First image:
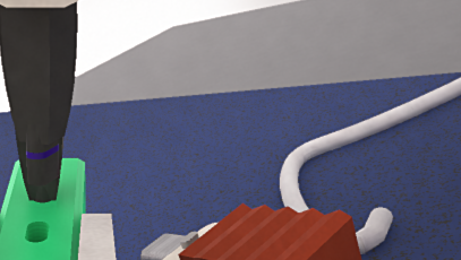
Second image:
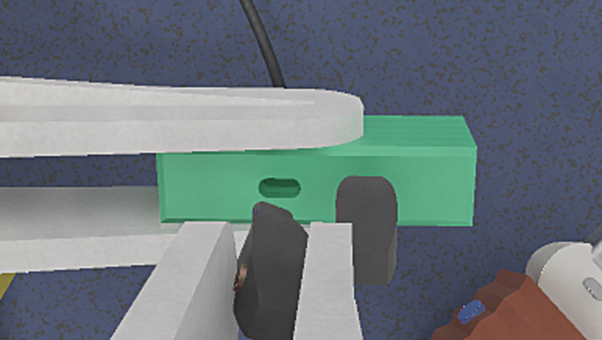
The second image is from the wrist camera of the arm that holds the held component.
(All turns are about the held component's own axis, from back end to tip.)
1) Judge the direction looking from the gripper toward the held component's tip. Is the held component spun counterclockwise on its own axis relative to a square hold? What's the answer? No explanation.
No
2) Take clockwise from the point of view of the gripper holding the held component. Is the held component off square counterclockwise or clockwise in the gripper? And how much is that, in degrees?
23 degrees clockwise
